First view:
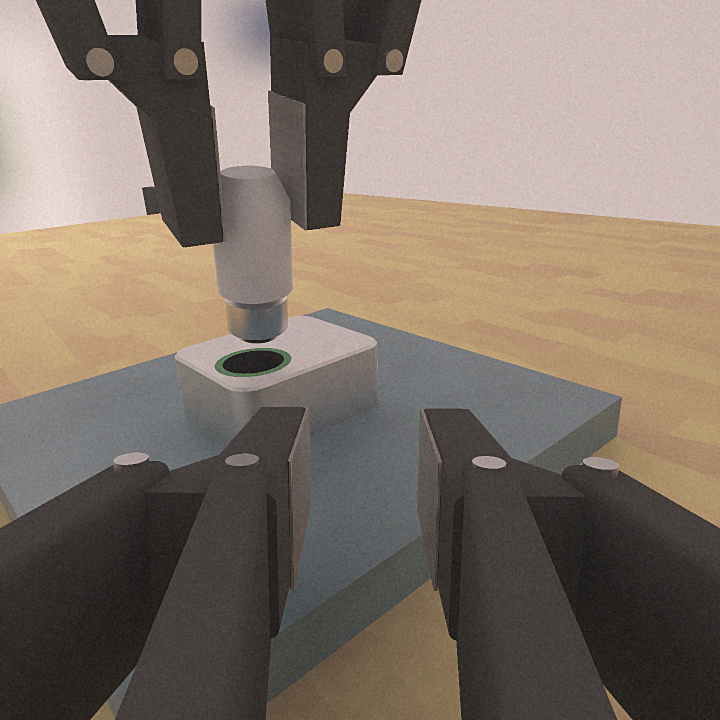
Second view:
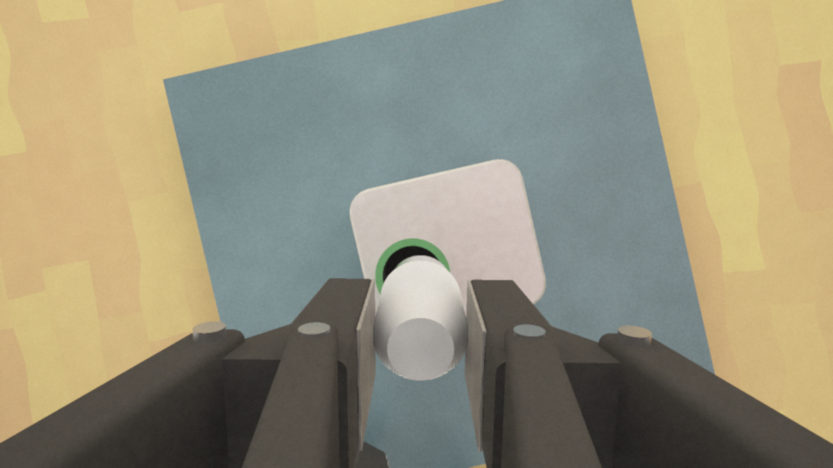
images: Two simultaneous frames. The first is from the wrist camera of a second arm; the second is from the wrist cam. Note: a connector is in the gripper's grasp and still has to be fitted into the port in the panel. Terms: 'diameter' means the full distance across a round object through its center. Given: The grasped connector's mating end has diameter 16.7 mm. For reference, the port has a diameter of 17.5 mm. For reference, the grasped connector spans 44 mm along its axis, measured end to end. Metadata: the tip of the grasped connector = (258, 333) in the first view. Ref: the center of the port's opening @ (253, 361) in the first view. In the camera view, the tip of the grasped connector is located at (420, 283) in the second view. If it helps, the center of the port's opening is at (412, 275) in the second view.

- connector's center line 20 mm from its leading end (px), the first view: (254, 266)
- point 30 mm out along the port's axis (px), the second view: (412, 287)
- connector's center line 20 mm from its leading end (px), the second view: (420, 307)
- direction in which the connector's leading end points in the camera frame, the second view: [0.01, -0.20, 0.98]
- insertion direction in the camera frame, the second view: [0.00, -0.02, 1.00]
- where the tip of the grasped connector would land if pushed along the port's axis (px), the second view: (420, 279)
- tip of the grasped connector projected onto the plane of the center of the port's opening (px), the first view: (261, 361)

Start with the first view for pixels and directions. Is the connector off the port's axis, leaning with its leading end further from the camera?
yes

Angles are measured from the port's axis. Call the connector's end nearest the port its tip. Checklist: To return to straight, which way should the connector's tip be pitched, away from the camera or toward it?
The tip should be pitched 10° toward the camera.

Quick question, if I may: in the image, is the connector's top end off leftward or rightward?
It is off 3° rightward.

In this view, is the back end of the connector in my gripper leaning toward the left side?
No
